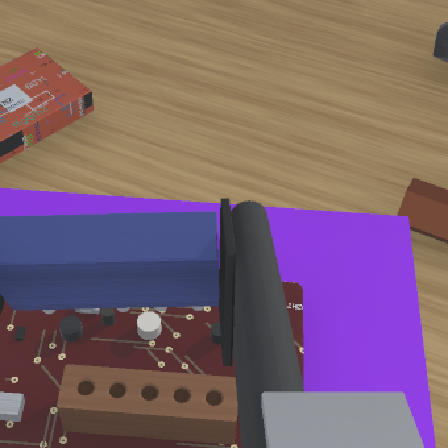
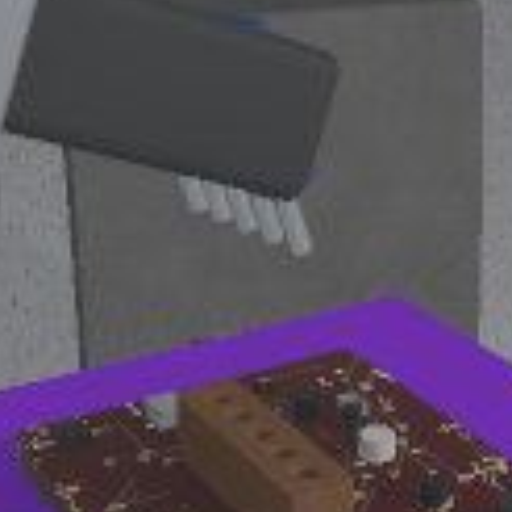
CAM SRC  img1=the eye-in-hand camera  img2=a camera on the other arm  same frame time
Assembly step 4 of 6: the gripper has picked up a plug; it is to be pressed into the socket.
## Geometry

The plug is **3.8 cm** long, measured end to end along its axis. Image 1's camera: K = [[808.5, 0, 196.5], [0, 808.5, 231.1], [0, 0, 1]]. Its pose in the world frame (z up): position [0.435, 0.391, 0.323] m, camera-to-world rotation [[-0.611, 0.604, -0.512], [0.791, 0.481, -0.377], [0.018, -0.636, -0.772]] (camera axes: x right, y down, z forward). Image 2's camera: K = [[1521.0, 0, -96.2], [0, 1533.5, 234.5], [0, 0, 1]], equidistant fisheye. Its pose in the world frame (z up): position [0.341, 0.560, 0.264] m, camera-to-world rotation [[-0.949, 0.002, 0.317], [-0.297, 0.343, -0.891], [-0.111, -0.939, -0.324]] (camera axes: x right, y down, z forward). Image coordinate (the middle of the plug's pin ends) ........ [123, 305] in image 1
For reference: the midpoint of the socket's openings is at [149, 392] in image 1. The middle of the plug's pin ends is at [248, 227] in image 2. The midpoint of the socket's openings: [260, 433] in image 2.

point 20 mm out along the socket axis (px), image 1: [146, 349]
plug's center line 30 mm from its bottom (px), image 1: [104, 254]
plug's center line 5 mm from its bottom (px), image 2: [239, 201]
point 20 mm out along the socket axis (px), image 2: [258, 325]
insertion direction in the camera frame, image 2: [0.11, 0.94, 0.32]
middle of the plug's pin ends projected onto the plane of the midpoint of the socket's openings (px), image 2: [253, 420]
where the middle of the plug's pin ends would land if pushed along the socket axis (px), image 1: [131, 386]

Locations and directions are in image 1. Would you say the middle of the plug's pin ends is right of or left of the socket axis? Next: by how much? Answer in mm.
left, 4 mm

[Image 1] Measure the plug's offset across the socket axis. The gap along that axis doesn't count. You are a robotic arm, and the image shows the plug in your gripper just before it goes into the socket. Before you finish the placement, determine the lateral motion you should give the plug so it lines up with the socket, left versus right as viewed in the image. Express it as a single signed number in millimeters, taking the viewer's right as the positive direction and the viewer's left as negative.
+4 mm

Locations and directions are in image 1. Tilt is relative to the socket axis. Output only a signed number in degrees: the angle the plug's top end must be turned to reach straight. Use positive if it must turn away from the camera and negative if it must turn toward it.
16

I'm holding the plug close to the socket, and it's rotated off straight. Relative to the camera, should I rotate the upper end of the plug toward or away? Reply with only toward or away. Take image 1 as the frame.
away

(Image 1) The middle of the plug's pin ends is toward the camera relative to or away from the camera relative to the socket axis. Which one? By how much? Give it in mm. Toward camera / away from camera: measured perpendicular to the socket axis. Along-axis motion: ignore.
away, 2 mm

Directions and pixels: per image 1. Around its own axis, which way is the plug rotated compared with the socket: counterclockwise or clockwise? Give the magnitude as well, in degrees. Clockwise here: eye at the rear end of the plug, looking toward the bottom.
counterclockwise, 5°

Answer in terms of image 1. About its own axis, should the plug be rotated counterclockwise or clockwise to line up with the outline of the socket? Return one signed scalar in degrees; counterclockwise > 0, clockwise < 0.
-5

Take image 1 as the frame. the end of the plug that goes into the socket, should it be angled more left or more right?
left

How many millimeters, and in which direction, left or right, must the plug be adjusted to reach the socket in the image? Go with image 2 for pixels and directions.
1 mm, right
